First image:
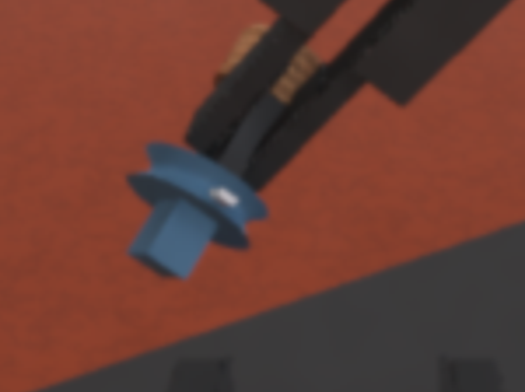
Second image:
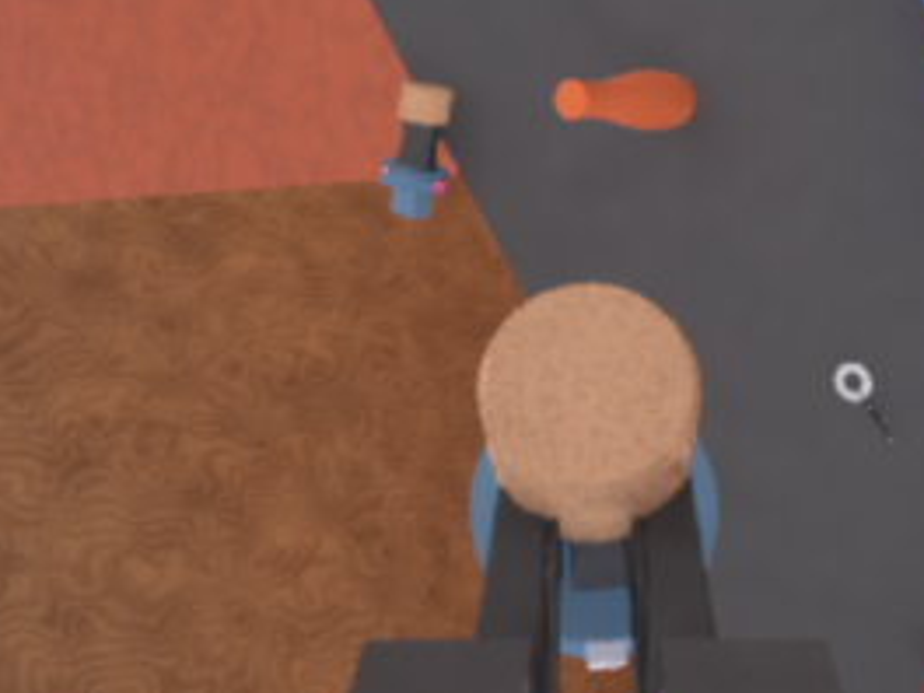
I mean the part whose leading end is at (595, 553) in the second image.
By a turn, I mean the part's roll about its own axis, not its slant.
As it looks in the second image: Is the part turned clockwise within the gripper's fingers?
no
